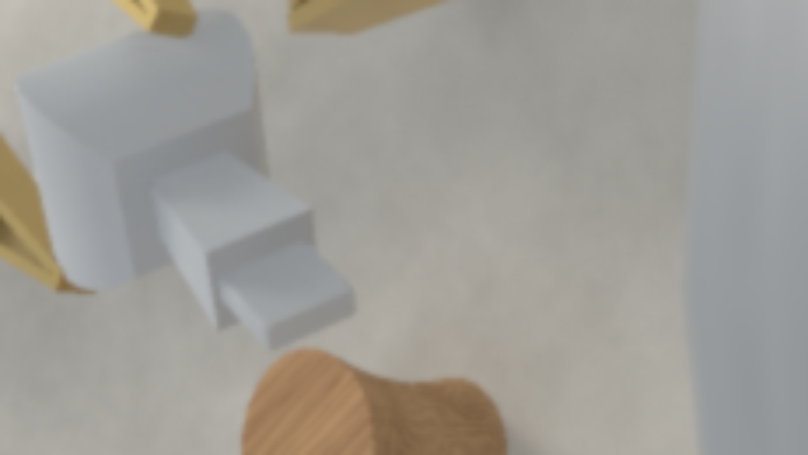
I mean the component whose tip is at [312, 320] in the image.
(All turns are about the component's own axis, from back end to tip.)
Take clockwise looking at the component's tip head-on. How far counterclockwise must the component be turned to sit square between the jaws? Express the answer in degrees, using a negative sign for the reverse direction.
-31
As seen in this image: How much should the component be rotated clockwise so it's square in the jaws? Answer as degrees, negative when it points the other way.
31
